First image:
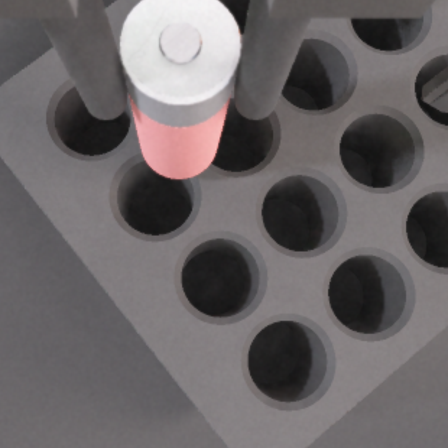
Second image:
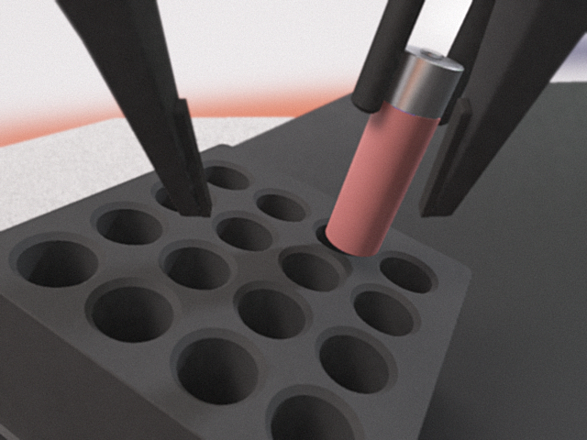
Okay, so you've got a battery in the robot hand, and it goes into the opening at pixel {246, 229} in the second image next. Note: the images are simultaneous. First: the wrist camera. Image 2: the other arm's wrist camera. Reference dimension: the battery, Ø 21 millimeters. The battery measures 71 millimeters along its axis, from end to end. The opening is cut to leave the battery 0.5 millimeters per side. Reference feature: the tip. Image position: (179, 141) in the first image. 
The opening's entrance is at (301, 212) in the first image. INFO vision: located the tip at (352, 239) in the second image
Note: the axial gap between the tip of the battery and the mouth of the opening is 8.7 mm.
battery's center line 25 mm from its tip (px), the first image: (179, 116)
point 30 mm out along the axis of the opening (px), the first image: (324, 195)
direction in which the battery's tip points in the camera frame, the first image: [-0.02, 0.15, 0.99]
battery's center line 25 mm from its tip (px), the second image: (376, 182)
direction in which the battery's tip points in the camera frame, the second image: [-0.28, 0.82, 0.51]
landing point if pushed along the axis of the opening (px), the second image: (344, 257)
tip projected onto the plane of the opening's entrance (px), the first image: (178, 148)
